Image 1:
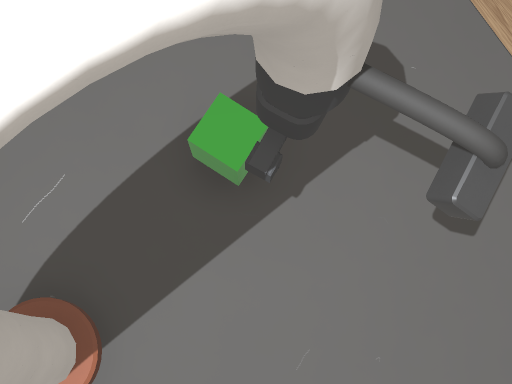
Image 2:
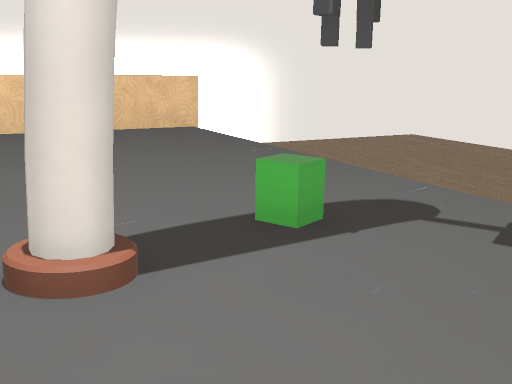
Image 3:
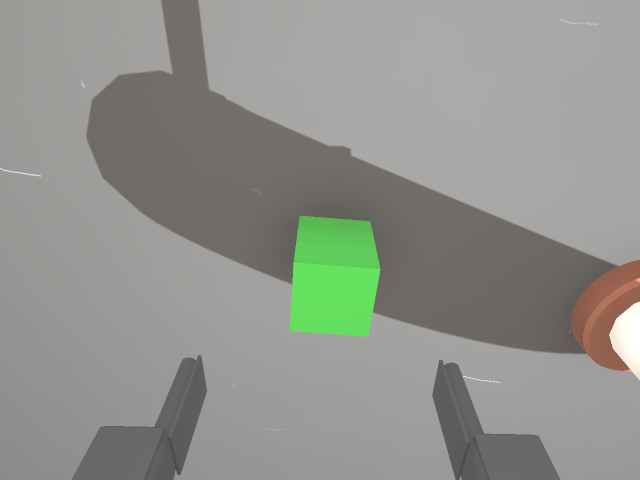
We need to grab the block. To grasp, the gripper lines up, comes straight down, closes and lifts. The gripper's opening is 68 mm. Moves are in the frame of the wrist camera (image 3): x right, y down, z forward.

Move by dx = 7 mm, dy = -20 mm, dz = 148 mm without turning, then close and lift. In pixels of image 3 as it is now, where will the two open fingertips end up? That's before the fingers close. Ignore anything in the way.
(278, 270) and (383, 272)

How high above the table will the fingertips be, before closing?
22 mm

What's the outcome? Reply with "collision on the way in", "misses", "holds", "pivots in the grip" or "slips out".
holds

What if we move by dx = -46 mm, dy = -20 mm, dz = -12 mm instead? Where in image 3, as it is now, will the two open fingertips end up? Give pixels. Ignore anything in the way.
(20, 311) and (275, 316)

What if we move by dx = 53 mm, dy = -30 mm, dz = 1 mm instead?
(384, 270) and (614, 274)

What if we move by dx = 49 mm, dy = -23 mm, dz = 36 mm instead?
(359, 282) and (538, 285)

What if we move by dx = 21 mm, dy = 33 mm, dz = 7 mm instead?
(279, 471) and (497, 475)
